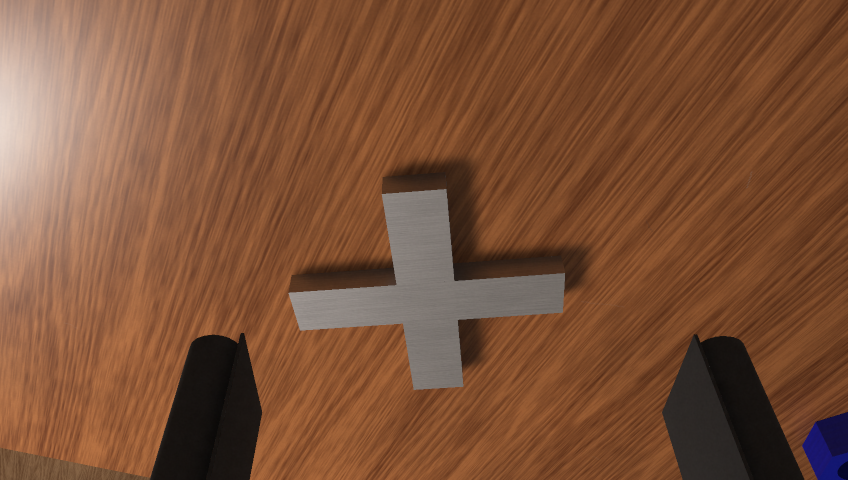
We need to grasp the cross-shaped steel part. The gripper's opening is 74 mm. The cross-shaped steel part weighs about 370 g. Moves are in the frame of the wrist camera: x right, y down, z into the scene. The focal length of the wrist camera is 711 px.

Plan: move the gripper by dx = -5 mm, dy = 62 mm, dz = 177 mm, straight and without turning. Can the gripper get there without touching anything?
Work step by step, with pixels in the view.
Path of the gripper's tip: (466, 375) to (430, 442)
Height above the table: 132 mm to 41 mm
Nothing is in the way.
Answer: Yes

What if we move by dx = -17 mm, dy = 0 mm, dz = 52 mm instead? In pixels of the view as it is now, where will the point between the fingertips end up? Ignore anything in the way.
(385, 335)

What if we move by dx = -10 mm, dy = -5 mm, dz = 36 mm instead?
(411, 321)

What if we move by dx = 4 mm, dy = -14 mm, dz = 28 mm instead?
(478, 285)

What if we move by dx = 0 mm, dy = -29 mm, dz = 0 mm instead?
(466, 209)

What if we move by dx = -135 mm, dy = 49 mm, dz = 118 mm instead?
(48, 452)

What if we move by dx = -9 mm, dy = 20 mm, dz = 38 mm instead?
(415, 431)
